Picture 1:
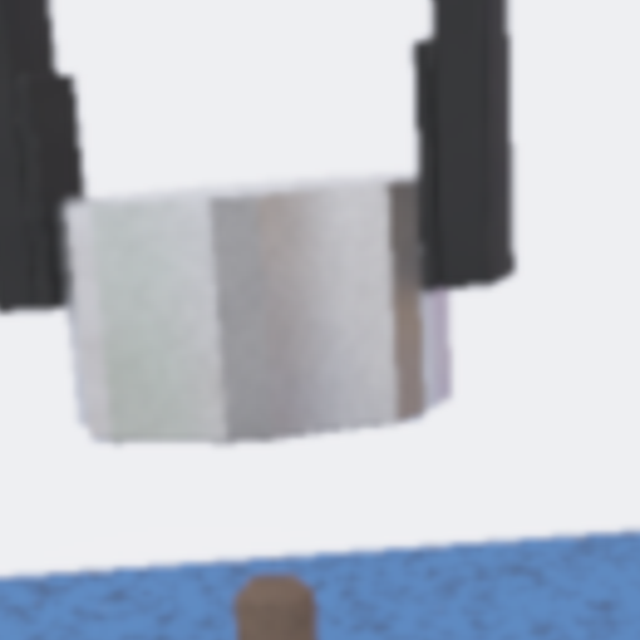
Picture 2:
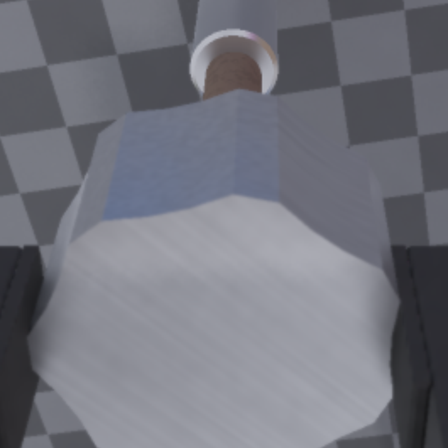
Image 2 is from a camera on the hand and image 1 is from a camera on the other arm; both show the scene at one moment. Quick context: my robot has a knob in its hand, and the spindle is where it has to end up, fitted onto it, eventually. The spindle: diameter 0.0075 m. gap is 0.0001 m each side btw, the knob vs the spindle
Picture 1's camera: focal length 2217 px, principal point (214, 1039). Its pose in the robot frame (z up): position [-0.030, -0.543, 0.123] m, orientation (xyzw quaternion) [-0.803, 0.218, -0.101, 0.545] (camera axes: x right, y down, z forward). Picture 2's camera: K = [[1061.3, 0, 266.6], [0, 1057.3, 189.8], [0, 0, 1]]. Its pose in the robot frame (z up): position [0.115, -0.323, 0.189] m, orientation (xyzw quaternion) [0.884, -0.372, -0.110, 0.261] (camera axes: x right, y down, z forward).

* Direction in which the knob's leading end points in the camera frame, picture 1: [0.08, 0.92, 0.39]

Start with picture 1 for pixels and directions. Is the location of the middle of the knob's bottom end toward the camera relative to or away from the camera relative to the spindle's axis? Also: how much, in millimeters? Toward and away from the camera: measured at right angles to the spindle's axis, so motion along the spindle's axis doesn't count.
0 mm
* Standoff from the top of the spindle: 14 mm
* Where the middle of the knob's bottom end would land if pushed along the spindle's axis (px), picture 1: (273, 576)
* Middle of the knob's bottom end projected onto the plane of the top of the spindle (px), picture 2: (228, 160)
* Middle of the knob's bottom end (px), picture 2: (224, 230)

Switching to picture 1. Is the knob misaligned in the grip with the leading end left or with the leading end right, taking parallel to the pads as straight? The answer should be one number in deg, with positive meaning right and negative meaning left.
0.0
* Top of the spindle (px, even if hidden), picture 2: (228, 160)
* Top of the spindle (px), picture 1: (273, 576)
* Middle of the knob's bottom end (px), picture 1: (262, 416)
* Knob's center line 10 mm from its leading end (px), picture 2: (221, 290)
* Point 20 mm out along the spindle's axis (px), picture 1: (258, 348)
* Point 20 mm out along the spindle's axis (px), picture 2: (222, 263)
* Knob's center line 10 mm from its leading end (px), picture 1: (254, 297)
